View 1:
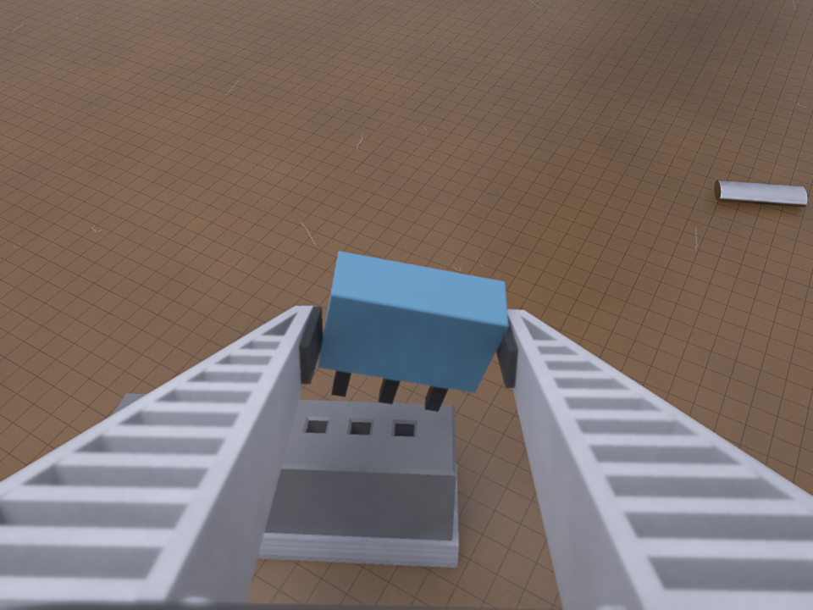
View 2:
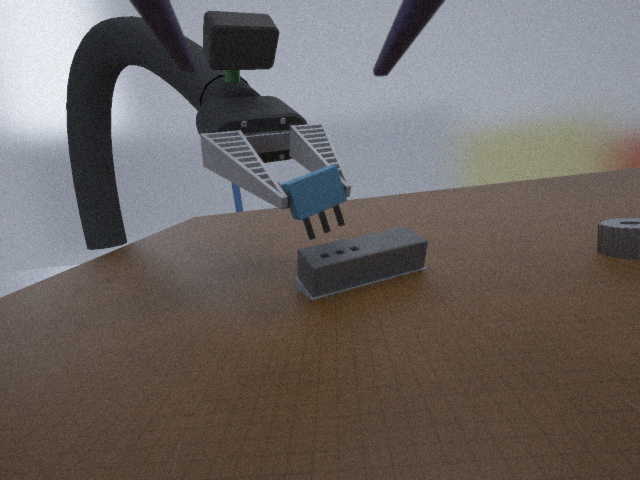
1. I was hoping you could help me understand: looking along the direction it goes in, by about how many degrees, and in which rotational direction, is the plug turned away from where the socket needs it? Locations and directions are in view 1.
2° counterclockwise
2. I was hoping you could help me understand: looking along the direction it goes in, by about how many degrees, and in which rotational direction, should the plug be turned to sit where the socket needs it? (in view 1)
2° clockwise
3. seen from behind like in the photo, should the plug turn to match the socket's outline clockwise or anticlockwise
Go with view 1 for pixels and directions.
clockwise
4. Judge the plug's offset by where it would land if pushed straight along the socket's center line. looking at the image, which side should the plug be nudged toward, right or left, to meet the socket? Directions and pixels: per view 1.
left
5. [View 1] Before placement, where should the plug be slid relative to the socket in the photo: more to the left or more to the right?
It should be slid more to the left.
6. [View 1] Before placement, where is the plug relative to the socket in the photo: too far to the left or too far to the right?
It's too far to the right.
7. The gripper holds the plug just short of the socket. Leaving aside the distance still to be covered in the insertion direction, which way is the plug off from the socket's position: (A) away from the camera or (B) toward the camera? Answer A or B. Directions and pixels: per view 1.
B
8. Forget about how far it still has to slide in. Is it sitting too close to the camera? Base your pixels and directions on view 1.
Yes
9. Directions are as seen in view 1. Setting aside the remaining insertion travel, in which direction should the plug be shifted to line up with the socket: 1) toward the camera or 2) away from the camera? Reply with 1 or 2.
2
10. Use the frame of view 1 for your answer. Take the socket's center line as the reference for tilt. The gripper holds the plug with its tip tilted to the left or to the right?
The tip is tilted to the left.
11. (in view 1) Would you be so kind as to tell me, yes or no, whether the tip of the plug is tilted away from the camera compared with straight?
Yes
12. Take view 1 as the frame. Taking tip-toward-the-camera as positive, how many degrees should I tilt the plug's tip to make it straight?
18 degrees
